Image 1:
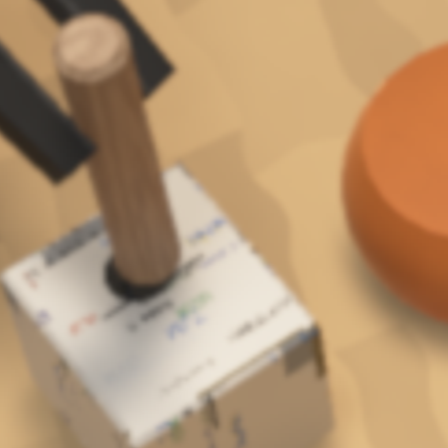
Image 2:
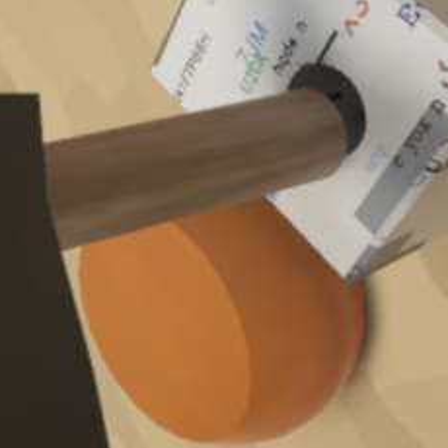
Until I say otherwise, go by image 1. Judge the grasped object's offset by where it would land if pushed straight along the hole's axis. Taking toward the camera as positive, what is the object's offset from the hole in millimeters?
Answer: -3 mm

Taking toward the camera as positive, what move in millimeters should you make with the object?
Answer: 3 mm

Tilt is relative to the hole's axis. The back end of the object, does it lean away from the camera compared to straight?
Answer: No

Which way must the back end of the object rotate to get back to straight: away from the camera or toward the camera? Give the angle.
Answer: Away from the camera, 6°

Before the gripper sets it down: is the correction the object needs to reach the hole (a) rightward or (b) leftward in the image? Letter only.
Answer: b

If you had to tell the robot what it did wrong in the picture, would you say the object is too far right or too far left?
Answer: I'd say it's too far right.
